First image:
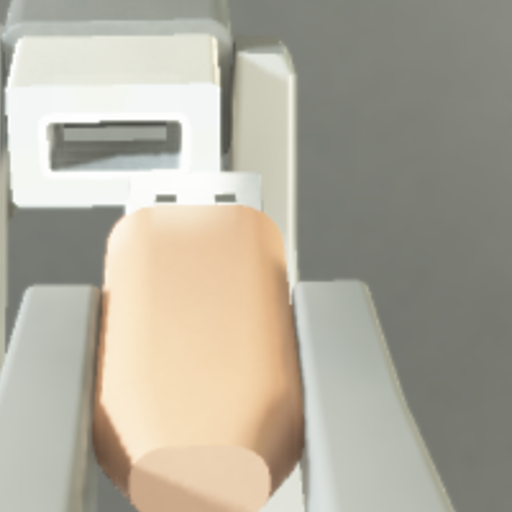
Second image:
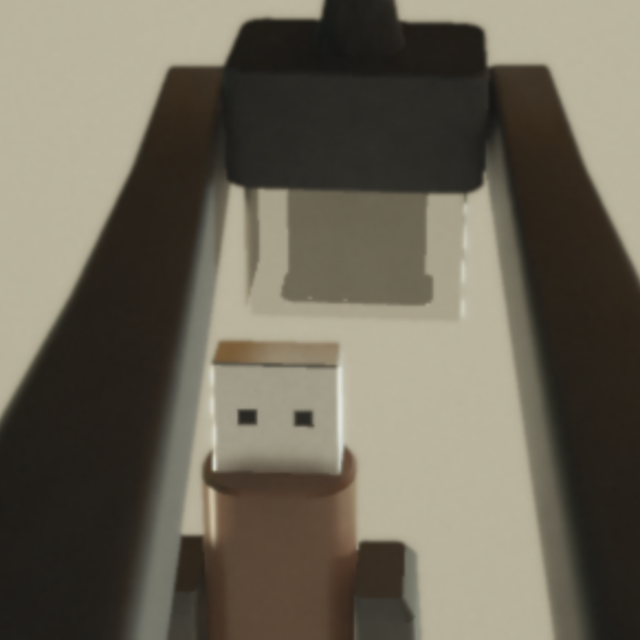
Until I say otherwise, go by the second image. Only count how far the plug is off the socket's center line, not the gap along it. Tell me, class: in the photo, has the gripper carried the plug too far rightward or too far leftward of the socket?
It has carried it too far leftward.
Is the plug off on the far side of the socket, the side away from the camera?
No
